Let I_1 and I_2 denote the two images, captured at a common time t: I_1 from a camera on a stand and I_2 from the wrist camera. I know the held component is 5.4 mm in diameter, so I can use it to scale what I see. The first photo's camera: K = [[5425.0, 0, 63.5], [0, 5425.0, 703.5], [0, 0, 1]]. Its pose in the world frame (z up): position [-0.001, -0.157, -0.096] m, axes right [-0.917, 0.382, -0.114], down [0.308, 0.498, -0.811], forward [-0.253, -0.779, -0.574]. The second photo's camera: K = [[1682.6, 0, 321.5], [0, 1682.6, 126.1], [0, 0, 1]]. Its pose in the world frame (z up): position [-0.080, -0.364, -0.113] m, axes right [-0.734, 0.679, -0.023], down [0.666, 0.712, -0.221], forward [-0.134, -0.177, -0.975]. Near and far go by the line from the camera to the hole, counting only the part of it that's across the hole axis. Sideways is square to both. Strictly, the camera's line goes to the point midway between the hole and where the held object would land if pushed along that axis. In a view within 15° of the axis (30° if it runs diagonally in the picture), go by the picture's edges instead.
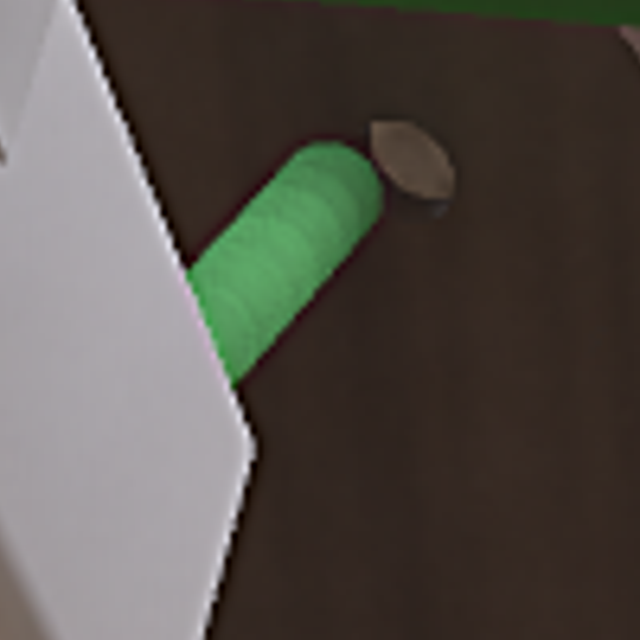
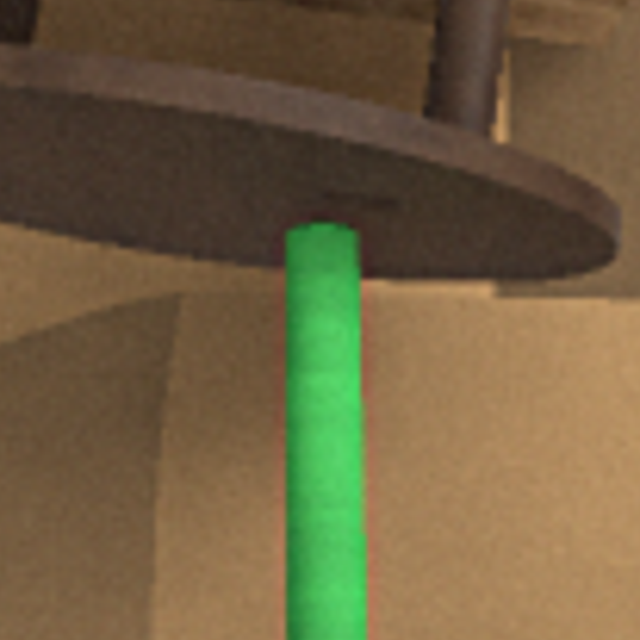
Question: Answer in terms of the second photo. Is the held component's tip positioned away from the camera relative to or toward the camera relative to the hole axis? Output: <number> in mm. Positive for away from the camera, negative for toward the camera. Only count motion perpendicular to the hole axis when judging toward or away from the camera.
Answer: 0.1
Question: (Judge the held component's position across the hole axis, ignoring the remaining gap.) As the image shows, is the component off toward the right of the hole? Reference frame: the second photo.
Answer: No
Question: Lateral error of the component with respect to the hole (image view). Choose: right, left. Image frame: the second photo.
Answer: Left
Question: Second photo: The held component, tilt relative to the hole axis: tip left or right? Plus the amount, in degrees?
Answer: Left, 9 deg
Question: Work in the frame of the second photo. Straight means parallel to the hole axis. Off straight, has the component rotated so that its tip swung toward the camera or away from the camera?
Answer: Away from the camera
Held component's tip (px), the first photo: x=333, y=190
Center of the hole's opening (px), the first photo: x=401, y=172
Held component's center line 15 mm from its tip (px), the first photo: x=241, y=294
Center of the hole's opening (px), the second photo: x=361, y=200
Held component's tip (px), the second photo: x=321, y=231
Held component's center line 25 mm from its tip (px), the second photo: x=326, y=581
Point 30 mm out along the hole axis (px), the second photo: x=301, y=619
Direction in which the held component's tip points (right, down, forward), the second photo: [-0.01, -0.92, 0.40]
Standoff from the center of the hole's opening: 2.7 mm
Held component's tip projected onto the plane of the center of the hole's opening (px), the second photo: x=326, y=195
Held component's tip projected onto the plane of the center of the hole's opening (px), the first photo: x=356, y=164
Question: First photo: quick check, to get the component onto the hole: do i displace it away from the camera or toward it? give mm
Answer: toward the camera, 1.6 mm
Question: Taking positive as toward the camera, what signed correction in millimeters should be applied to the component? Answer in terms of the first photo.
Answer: +1.6 mm
